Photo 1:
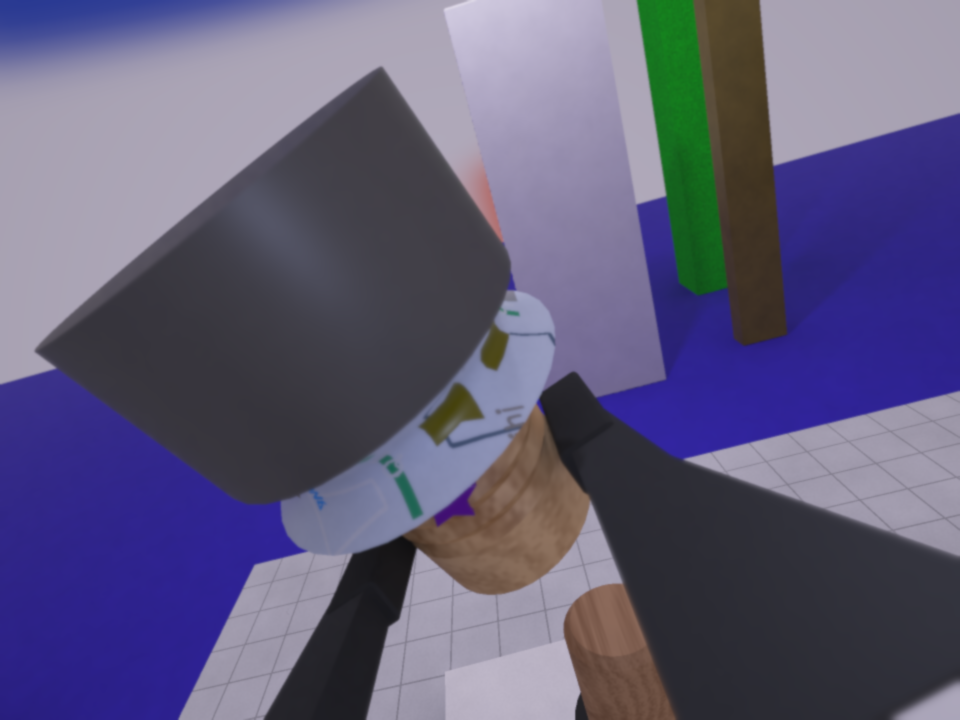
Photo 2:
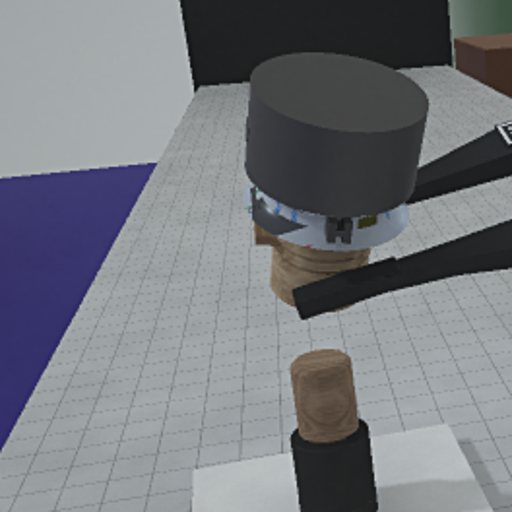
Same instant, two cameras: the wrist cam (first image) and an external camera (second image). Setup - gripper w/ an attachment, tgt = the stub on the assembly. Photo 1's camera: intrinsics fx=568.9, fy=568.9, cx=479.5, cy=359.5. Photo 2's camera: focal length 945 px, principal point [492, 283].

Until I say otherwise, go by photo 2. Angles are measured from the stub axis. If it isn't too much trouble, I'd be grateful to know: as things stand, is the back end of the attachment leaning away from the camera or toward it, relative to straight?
Toward
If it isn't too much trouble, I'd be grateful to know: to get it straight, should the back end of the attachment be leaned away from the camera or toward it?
Away
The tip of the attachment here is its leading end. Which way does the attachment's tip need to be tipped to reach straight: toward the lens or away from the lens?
Toward the lens, by 19°.
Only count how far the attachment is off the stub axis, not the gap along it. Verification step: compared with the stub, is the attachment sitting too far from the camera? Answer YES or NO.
NO
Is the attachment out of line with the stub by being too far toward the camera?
Yes
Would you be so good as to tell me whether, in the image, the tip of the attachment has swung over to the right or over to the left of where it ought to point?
It has swung 11° over to the left.
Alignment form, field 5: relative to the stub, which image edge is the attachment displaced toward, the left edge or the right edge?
Right edge
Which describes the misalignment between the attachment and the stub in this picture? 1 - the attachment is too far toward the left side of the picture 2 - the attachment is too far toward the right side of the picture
2
